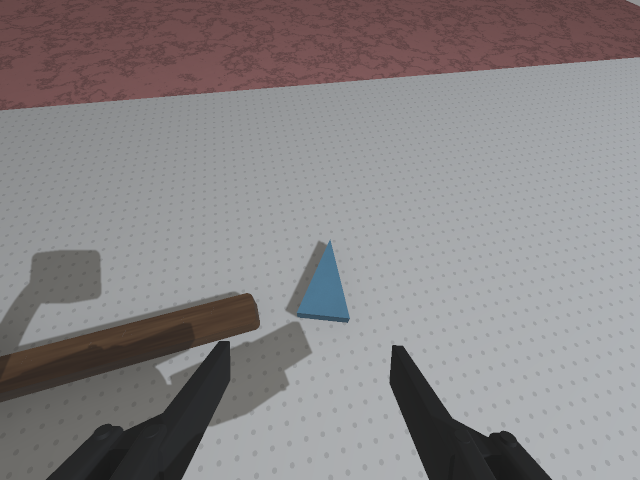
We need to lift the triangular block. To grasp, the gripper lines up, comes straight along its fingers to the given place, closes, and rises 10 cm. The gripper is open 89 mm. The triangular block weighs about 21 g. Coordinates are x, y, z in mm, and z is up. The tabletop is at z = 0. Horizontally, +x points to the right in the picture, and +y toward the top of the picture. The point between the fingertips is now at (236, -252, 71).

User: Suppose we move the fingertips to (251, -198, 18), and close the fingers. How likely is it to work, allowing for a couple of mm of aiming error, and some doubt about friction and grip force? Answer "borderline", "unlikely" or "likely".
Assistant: likely
